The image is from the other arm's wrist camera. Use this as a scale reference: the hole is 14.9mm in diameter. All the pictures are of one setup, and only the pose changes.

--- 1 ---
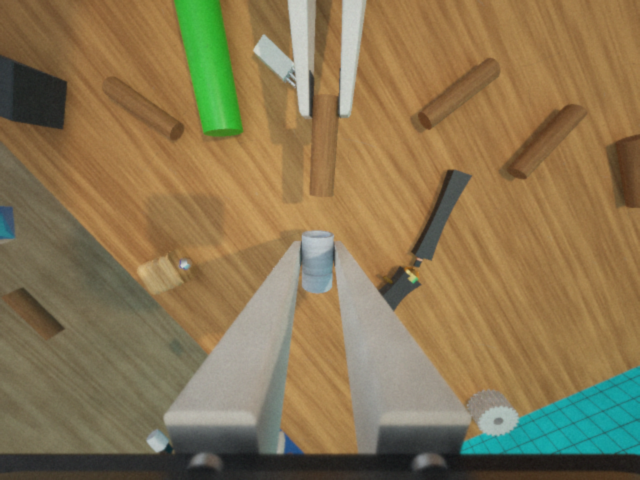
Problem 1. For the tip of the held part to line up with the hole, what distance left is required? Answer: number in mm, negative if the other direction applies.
+1.6

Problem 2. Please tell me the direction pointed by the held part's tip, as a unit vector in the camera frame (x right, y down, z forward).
[-0.05, 0.95, 0.31]

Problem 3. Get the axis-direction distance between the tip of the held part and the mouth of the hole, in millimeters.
24.3

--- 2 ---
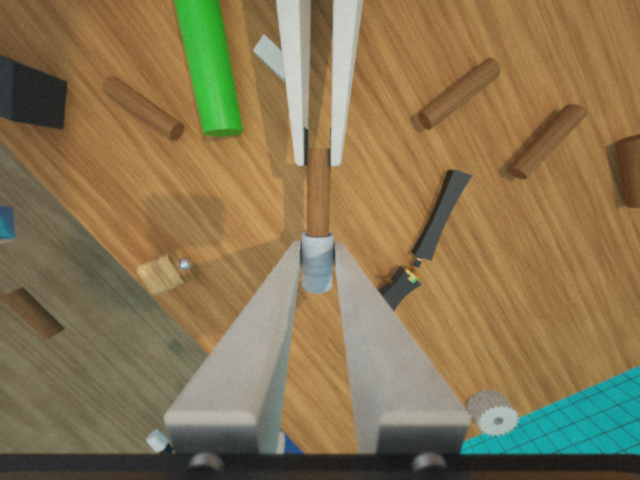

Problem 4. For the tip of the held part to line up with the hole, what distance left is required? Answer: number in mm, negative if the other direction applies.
0.0

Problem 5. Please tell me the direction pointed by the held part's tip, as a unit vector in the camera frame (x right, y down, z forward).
[-0.02, 0.97, 0.26]

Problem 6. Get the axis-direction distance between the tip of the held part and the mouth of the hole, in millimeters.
0.2

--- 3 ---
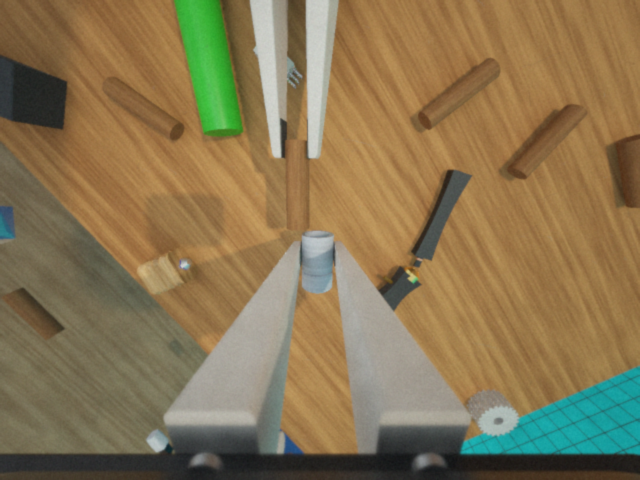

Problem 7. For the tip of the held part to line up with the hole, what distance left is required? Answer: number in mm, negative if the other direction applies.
-12.2

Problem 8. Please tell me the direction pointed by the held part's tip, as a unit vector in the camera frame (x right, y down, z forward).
[-0.02, 0.97, 0.26]

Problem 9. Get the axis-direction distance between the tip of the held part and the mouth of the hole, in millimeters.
4.0

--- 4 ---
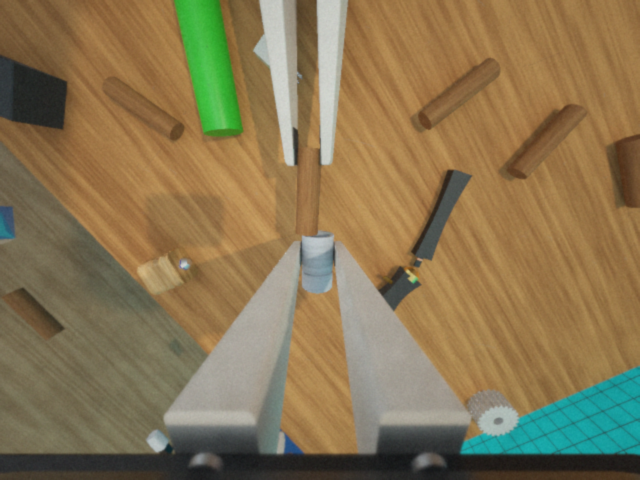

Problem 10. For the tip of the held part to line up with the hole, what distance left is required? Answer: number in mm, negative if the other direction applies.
-7.0

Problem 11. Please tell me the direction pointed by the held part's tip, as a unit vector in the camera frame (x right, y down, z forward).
[-0.05, 0.96, 0.27]

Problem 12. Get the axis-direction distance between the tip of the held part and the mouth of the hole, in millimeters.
0.4

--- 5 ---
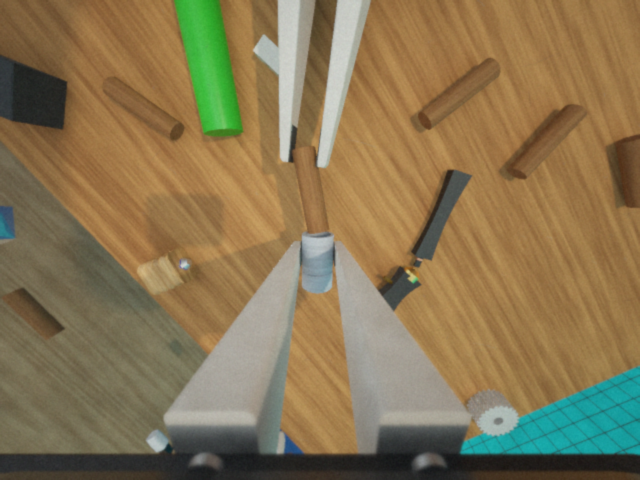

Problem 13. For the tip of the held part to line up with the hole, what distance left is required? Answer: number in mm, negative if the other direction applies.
+0.4

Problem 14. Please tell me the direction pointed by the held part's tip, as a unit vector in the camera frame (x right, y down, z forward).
[0.18, 0.96, 0.22]

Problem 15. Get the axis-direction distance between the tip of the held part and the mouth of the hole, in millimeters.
1.5

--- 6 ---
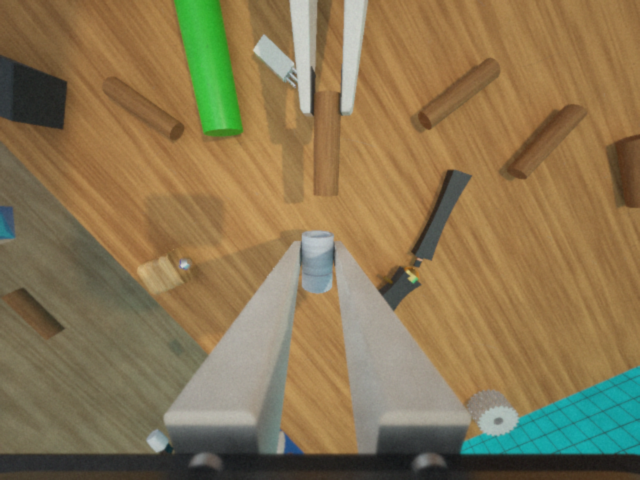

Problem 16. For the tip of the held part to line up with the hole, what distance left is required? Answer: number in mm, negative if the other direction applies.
+4.2

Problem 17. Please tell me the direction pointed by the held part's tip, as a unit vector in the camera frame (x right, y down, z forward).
[-0.01, 0.96, 0.28]

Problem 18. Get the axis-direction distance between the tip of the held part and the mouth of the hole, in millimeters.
24.8

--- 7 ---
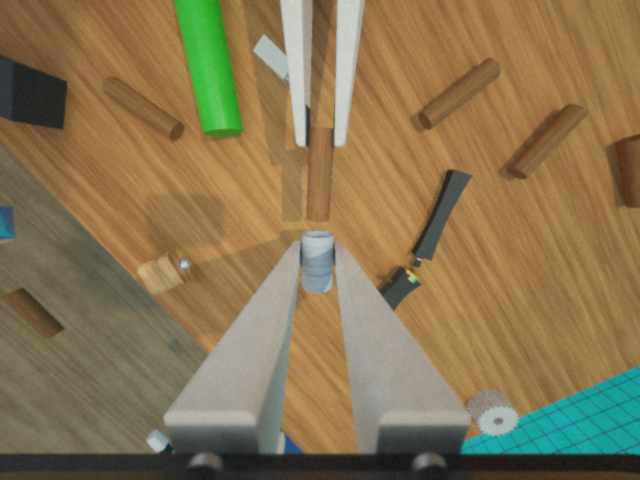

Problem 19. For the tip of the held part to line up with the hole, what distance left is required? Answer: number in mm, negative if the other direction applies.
-0.2

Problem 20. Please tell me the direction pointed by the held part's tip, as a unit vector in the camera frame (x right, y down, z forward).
[-0.05, 0.95, 0.31]

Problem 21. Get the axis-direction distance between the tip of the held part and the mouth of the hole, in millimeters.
10.0

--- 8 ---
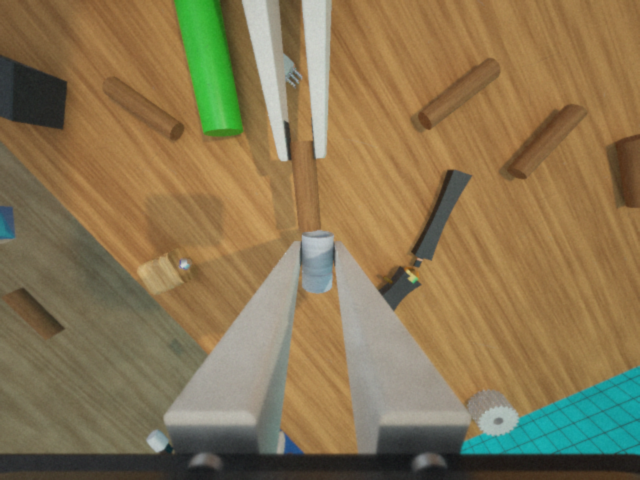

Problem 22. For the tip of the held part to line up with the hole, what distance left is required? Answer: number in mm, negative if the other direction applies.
-4.9

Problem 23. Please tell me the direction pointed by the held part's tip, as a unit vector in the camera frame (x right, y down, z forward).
[0.08, 0.95, 0.31]

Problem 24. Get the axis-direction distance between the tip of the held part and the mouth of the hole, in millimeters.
3.6
